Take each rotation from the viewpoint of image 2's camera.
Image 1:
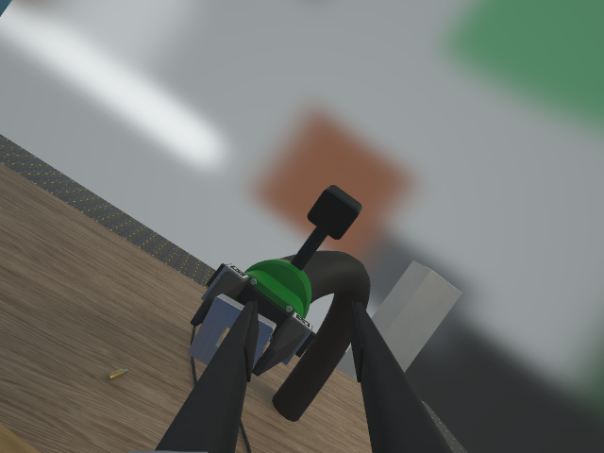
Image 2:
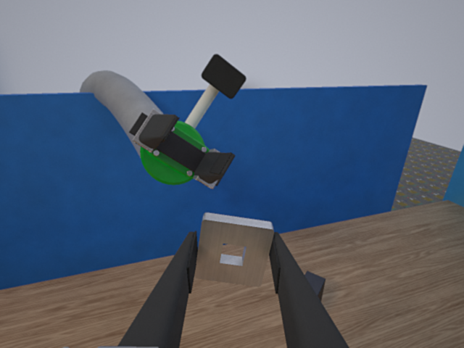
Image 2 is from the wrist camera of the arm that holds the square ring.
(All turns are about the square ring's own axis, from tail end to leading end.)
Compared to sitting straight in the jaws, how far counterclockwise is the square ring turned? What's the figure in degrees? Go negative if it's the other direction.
-9

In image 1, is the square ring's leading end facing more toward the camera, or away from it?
Toward

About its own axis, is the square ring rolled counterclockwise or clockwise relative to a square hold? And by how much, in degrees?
Clockwise, 9°
